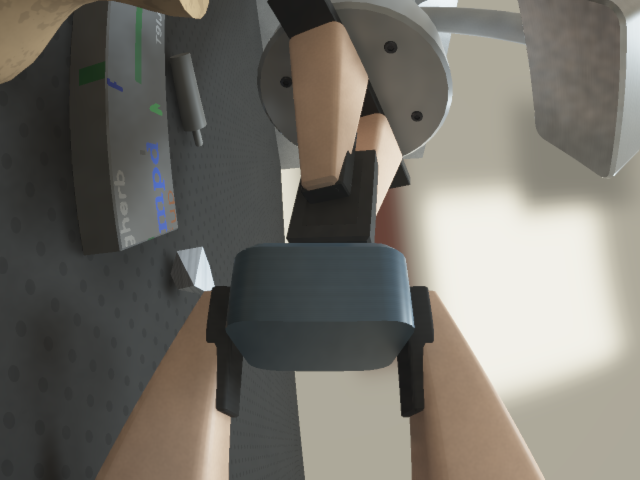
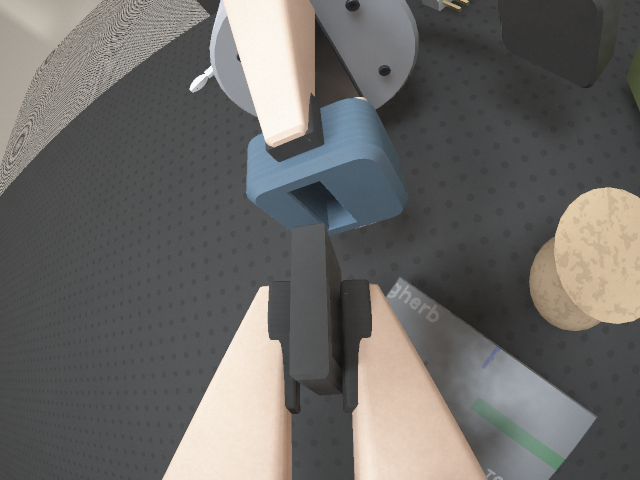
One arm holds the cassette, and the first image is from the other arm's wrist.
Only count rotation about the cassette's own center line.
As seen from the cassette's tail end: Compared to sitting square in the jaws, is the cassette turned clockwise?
No
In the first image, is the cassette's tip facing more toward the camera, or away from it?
Toward
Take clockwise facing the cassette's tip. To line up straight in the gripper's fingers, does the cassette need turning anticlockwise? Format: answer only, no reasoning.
Yes
